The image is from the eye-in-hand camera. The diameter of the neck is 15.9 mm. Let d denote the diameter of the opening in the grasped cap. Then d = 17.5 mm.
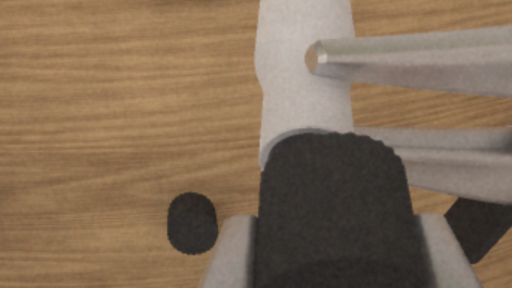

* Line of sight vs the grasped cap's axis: 49°
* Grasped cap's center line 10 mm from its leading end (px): [336, 232]

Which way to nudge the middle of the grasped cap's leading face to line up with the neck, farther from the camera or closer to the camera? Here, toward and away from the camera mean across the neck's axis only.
Farther

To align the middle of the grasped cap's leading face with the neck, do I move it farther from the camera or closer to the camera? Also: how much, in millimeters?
2.1 mm farther
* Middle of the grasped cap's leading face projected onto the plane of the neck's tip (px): [331, 151]
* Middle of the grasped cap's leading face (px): [332, 182]
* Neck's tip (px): [307, 161]
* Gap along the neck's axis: 6.9 mm

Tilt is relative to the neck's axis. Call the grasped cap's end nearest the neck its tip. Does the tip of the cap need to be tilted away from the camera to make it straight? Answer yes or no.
yes

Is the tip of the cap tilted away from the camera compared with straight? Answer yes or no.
no
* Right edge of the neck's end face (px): [356, 159]
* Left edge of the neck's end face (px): [258, 162]
